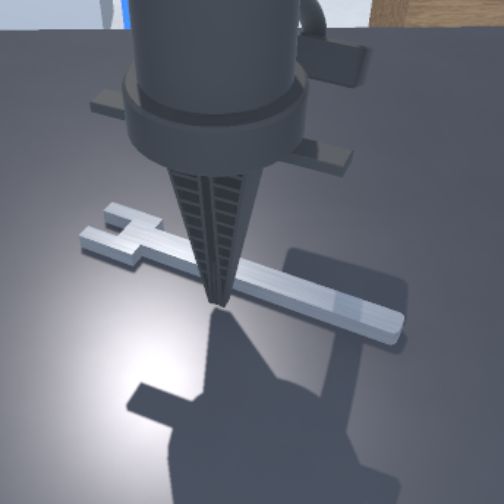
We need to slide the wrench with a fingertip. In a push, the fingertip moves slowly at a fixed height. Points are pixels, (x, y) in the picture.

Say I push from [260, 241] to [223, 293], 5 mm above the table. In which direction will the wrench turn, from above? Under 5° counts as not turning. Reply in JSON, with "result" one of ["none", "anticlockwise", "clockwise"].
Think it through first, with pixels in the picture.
In the picture, it goes mostly down.
The center of mass is at [223, 268].
The push's line passes right of the center of mass.
Pushing down, right of the center of mass, turns it clockwise.
Answer: {"result": "clockwise"}
